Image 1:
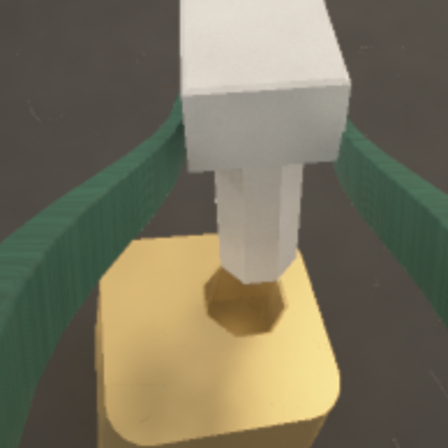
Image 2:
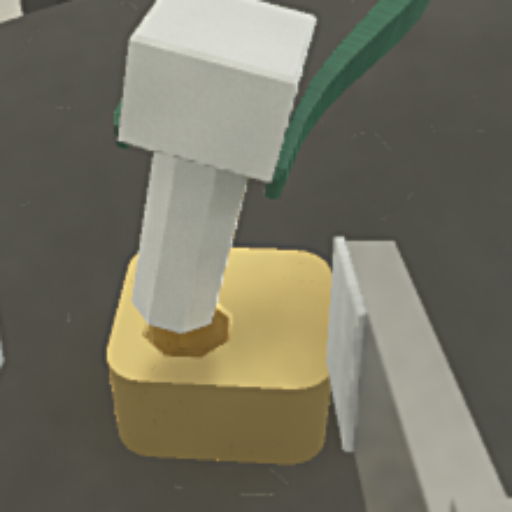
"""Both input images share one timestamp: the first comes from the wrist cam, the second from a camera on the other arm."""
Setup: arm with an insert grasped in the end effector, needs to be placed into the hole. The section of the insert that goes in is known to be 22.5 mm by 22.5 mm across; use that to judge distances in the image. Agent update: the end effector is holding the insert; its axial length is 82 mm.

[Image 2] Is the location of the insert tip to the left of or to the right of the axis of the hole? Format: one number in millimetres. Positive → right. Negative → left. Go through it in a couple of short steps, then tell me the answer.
Lower end at (175, 301), hole at (188, 325)
Gap along the axis ≈ 14.8 mm
Pushed straight in, it lands at (177, 339)
Its miss has a component of 11.3 px left
Scale that way ≈ 3.43 px/mm
Offset = 11.3 / 3.43 = 3.3 mm
Answer: -3.3
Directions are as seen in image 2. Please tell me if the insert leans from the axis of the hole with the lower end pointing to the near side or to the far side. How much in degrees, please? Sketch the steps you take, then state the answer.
If it were straight, the insert would be seen about 47° from end-on
It's seen about 47° from end-on
Its rear end leans 47 - 47 = 0°
Answer: 0 degrees
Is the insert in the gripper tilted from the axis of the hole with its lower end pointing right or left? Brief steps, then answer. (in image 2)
Lower end at (175, 301)
50 mm back along its center line: (205, 150)
If it were straight, that would be at (164, 146)
The difference has a component of 40.9 px right
At about 4.24 px/mm, that's 40.9 / 4.24 = 9.6 mm
Its rear end leans asin(9.6 / 50) = 11° that way, so its lower end points left
Answer: Left
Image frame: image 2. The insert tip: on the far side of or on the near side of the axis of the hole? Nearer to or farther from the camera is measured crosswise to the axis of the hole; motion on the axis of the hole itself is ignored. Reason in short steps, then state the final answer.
Image 2: lower end at (175, 301), hole at (188, 325)
Image 1: lower end at (256, 247), hole at (244, 295)
Let g be the gap along the axis, d the offset away from image 2's camera, and s the offset to the right in image 2
s ≈ -3.3 mm
In image 2 it looks 6.7 mm out along the axis: 0.72 g + 0.7 d + 0.01 s = 6.7
In image 1 it looks 13.6 mm out along the axis: 0.56 g - 0.66 d - 0.5 s = 13.6
Solving: g = 14.8 mm, d = -5.6 mm
Answer: Near side
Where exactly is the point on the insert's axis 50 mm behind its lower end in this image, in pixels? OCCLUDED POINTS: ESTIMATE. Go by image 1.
(257, 133)
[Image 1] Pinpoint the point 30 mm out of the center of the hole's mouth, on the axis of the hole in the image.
(263, 233)
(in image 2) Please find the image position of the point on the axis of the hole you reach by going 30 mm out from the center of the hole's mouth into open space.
(183, 246)
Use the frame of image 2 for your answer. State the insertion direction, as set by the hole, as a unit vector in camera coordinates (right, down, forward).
[0.01, 0.74, 0.67]
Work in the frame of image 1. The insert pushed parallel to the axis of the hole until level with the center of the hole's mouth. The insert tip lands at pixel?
(247, 276)
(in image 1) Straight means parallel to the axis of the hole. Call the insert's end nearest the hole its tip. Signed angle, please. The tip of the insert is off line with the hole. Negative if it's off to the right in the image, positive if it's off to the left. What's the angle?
-10°
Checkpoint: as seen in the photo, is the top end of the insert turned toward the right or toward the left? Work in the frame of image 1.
left
